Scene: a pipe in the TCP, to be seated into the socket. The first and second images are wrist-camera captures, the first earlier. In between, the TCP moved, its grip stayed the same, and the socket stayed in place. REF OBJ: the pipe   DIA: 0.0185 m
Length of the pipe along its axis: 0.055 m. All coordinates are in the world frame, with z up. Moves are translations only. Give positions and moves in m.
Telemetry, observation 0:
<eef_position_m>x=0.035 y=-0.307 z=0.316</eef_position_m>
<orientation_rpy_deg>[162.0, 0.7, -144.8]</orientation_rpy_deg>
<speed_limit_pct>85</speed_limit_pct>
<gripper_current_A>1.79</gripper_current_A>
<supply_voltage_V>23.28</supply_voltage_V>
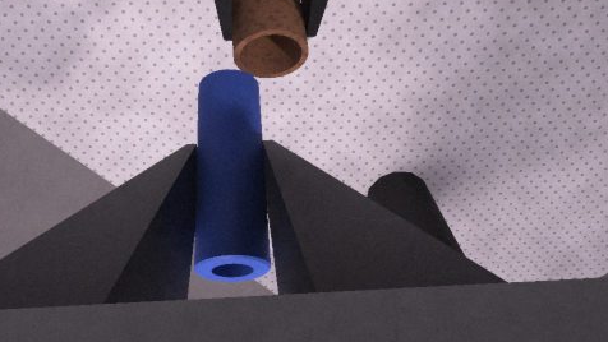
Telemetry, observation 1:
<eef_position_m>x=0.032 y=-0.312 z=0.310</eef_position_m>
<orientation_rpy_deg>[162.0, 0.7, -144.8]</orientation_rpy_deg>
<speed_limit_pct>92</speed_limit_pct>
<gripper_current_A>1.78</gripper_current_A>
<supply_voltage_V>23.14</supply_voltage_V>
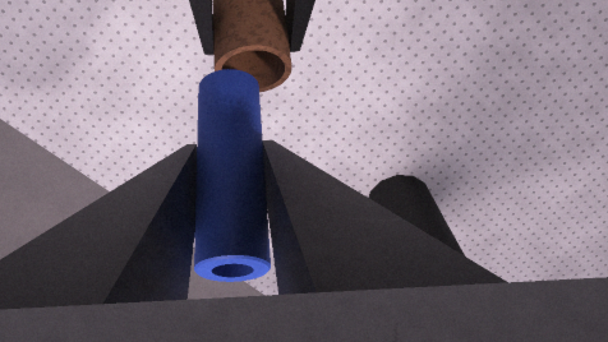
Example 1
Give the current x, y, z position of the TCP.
x=0.032 y=-0.312 z=0.310

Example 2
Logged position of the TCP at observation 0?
x=0.035 y=-0.307 z=0.316
